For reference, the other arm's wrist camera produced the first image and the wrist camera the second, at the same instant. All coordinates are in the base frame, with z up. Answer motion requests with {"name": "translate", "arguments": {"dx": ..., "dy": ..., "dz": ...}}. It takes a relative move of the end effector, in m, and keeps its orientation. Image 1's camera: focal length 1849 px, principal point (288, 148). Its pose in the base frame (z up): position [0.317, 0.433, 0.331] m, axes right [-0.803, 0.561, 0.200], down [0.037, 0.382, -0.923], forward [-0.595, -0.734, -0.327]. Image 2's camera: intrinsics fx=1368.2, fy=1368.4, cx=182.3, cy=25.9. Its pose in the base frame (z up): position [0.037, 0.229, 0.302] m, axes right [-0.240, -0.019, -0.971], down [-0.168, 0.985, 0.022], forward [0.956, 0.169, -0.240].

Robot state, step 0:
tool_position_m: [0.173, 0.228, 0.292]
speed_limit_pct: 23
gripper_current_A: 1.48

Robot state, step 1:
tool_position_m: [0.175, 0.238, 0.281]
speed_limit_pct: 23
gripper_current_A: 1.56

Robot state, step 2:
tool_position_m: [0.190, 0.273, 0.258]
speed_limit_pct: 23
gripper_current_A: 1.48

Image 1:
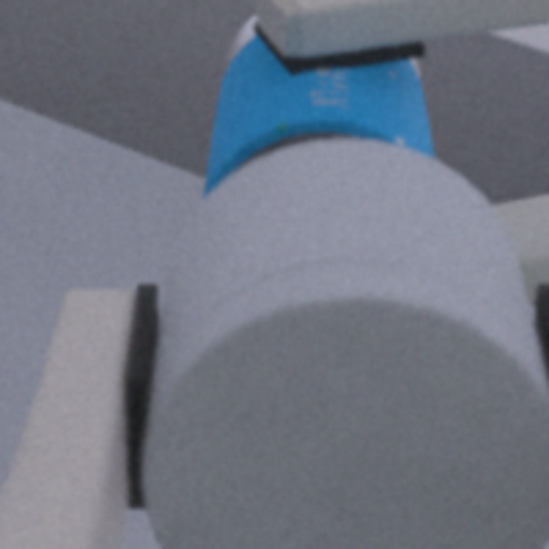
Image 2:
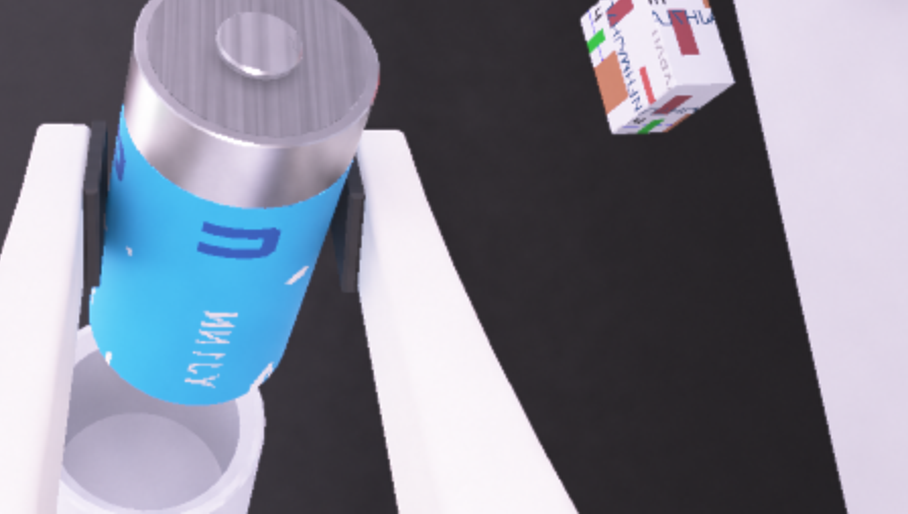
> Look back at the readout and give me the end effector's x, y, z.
[0.190, 0.273, 0.258]
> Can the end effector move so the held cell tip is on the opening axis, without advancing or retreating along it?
{"name": "translate", "arguments": {"dx": 0.000, "dy": 0.001, "dz": 0.004}}
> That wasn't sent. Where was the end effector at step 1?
[0.175, 0.238, 0.281]
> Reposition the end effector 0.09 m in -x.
{"name": "translate", "arguments": {"dx": -0.090, "dy": 0.000, "dz": 0.000}}
